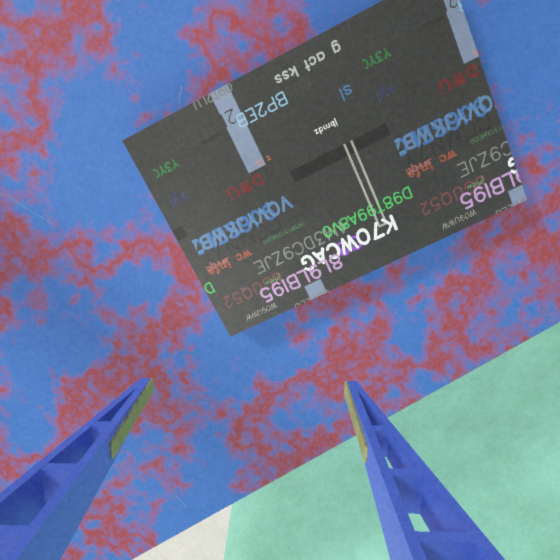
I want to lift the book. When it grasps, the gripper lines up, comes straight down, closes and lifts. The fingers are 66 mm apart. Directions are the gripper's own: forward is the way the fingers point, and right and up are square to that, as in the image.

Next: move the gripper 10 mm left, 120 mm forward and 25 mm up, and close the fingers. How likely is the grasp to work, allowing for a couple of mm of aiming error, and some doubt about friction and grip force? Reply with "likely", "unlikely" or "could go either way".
unlikely

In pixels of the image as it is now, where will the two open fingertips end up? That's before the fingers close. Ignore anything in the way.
[194, 251] and [301, 253]

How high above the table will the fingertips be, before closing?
11 mm

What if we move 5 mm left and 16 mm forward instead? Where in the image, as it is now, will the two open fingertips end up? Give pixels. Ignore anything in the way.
[152, 363] and [323, 366]

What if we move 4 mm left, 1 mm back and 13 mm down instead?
[143, 418] and [331, 421]

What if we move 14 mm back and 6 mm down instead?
[141, 424] and [350, 427]
